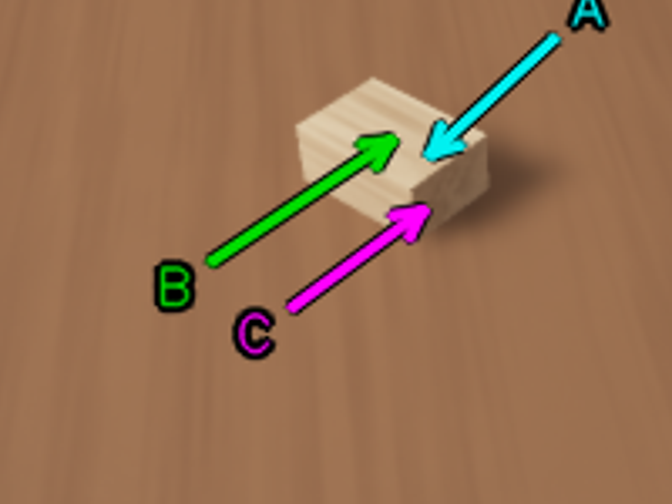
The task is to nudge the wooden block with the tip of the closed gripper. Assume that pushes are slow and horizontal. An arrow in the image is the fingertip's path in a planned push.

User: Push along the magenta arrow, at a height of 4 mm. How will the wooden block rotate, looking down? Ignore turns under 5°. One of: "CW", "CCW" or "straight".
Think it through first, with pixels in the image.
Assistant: The push goes from (292, 307) to (423, 210).
In the image, it goes mostly right.
The center of mass is at (393, 157). Projected to the push's height, it's at (394, 168).
The push's line passes below the center of mass.
Pushing right, below the center of mass, turns it counterclockwise.
Answer: CCW
